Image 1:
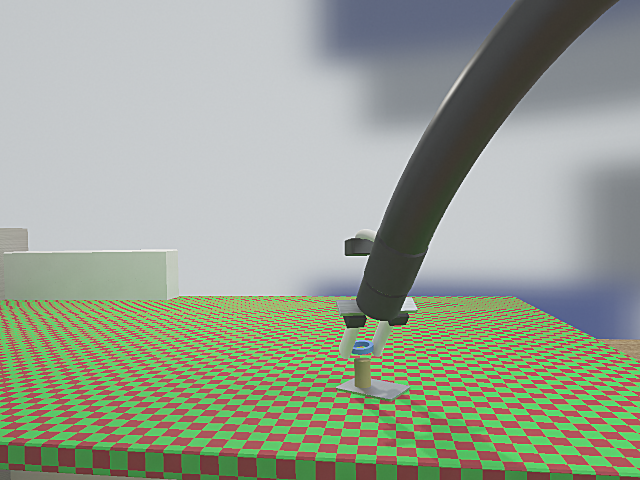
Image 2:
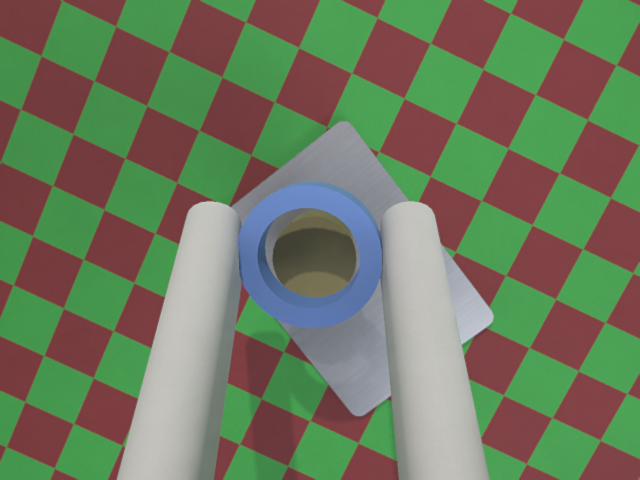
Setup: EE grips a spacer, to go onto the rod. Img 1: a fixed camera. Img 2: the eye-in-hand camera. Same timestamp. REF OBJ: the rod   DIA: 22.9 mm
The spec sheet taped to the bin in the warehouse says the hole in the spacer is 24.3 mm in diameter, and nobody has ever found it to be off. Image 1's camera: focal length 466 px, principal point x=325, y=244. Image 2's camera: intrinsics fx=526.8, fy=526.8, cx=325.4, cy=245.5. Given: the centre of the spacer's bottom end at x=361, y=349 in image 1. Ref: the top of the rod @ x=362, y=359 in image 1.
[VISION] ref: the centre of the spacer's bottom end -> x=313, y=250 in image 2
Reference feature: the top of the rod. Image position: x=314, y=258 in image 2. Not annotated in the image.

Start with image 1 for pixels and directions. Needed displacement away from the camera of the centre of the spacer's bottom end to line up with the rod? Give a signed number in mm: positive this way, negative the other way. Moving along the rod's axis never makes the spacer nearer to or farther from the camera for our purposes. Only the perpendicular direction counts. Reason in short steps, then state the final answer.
Leading end at x=361, y=349, rod at x=362, y=359
Gap along the axis ≈ 12.5 mm
Pushed straight on, it lands at x=361, y=358
Its miss has a component of 0.7 px further from the camera
Scale that way ≈ 0.19 px/mm
Offset = 0.7 / 0.19 = 3.7 mm
Answer: -3.7
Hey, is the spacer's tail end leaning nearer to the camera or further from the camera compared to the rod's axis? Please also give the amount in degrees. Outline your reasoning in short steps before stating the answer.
If it were straight, the spacer would be seen about 76° from end-on
It's seen about 68° from end-on
Its tail end leans 76 - 68 = 8° nearer to the camera, so its leading end points further from the camera
Answer: Nearer, 8°
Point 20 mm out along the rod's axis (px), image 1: x=362, y=345
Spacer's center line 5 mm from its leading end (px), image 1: x=361, y=346
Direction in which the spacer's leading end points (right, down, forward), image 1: [0.08, 0.98, 0.16]
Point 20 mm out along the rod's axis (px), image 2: x=310, y=271
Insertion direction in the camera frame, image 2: [0.02, -0.12, 0.99]
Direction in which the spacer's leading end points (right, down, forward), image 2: [0.12, -0.24, 0.96]
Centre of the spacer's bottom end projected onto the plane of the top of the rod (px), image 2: x=315, y=244
